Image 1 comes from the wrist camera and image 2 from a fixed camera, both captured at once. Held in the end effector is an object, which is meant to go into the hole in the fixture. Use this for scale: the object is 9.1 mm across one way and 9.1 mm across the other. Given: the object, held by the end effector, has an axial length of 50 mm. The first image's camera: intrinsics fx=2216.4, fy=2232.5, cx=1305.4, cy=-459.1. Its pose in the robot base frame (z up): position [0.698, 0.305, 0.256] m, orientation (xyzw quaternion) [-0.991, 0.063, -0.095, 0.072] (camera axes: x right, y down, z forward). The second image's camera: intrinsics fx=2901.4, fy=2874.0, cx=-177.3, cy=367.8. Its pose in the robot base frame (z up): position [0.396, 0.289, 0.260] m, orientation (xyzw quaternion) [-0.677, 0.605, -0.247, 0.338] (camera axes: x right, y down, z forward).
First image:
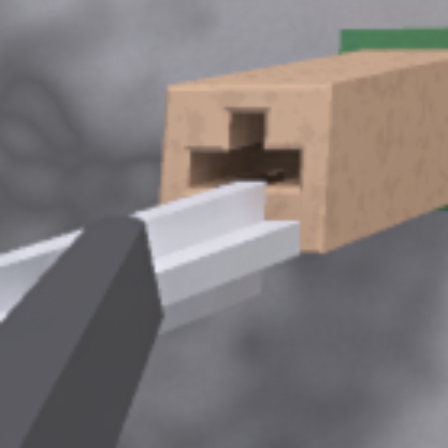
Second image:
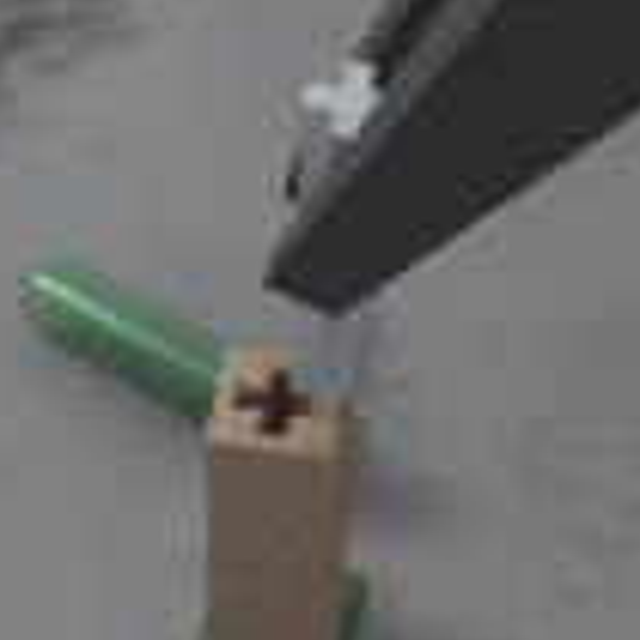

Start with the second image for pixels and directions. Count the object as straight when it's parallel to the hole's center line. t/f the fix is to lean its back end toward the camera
false
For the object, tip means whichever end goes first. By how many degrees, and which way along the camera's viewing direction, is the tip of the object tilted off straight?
6.7° away from the camera
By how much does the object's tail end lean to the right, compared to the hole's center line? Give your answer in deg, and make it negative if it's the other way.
1.5
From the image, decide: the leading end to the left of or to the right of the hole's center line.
right
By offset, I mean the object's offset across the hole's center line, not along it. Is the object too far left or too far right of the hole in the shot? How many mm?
Right, 5.6 mm
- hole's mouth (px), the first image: [242, 169]
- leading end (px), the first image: [248, 237]
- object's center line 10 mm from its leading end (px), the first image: [180, 261]
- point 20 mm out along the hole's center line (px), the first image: [128, 201]
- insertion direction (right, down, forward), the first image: [-0.03, 0.16, 0.99]
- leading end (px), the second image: [331, 386]
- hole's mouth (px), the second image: [280, 400]
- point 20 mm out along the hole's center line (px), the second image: [280, 279]
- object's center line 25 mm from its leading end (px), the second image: [341, 253]
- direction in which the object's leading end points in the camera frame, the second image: [0.10, 0.56, 0.82]
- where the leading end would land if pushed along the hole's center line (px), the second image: [331, 396]
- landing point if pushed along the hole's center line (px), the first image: [257, 234]
